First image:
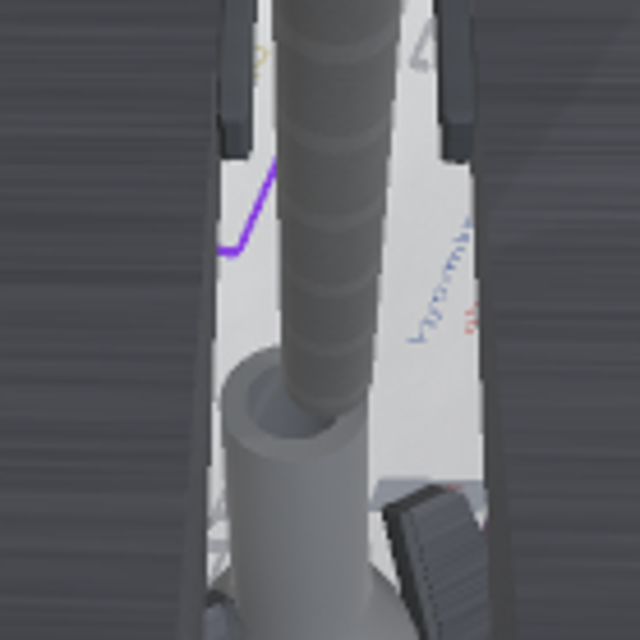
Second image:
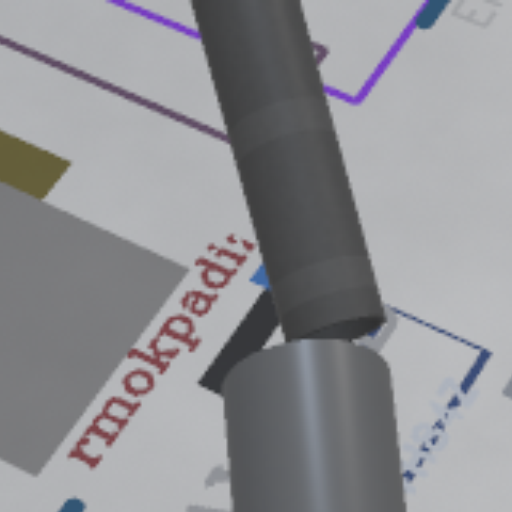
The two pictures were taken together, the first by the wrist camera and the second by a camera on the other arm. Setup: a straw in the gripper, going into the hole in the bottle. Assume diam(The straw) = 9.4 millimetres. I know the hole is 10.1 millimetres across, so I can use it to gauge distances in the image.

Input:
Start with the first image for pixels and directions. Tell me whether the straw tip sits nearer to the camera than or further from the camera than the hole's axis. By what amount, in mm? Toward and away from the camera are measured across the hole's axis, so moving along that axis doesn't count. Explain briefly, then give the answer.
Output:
The first image: leading end at [327, 372], hole at [293, 400]
The second image: leading end at [336, 335], hole at [306, 384]
Let g be the gap along the axis, d the offset away from the first image's camera, and s the offset to the right in the first image
s ≈ 3.5 mm
In the first image it looks 2.7 mm out along the axis: 0.65 g + 0.76 d - 0.01 s = 2.7
In the second image it looks 4.0 mm out along the axis: 0.88 g - 0.41 d + 0.26 s = 4.0
Solving: g = 3.7 mm, d = 0.4 mm
Answer: further, 0.4 mm
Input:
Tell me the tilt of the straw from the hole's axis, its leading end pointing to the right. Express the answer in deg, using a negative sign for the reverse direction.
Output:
-1
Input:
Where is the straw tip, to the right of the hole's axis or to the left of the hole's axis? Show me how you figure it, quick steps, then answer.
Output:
Leading end at [327, 372], hole at [293, 400]
Gap along the axis ≈ 3.7 mm
Pushed straight in, it lands at [327, 397]
Its miss has a component of 33.8 px to the right
Scale that way ≈ 9.65 px/mm
Offset = 33.8 / 9.65 = 3.5 mm
Answer: right
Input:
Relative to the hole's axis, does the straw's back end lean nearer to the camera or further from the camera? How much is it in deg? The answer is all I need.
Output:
nearer, 21°
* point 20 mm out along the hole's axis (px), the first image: [288, 262]
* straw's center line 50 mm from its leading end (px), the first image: [333, 148]
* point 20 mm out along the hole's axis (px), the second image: [288, 193]
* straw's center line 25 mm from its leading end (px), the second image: [261, 59]
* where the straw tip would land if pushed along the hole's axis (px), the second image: [340, 372]
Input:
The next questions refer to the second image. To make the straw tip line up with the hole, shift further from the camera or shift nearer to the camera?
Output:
further
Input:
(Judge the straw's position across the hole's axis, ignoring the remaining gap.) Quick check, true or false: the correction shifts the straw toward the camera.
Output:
False
